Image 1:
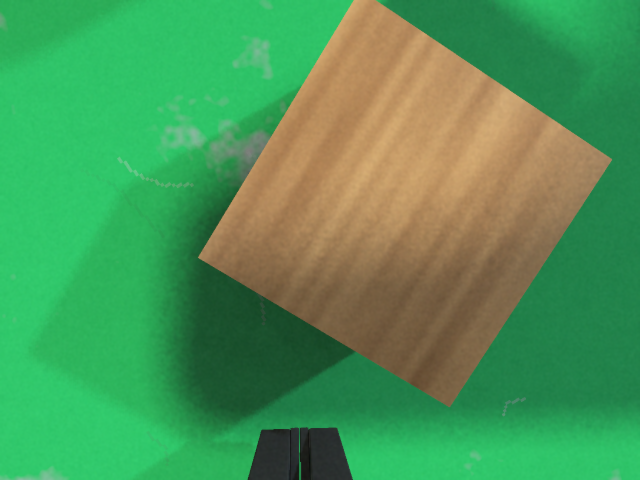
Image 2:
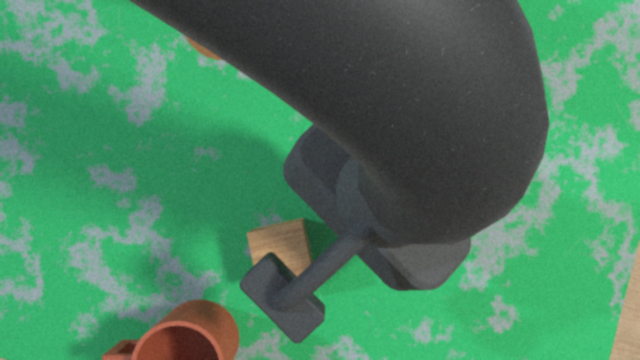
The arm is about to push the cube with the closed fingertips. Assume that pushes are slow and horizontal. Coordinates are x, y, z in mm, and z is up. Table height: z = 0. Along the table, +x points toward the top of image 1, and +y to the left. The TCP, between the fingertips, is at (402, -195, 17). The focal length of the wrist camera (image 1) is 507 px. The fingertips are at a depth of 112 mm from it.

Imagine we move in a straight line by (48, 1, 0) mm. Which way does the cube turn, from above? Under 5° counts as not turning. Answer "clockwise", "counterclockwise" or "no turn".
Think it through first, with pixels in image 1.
The push goes from (299, 442) to (293, 227).
In image 1, it goes mostly up.
The center of mass is at (381, 203). Projected to the push's height, it's at (376, 202).
The push's line passes left of the center of mass.
Pushing up, left of the center of mass, turns it clockwise.
Answer: clockwise

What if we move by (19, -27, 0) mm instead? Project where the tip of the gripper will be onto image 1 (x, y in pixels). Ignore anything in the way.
(421, 356)

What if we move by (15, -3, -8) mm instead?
(310, 362)
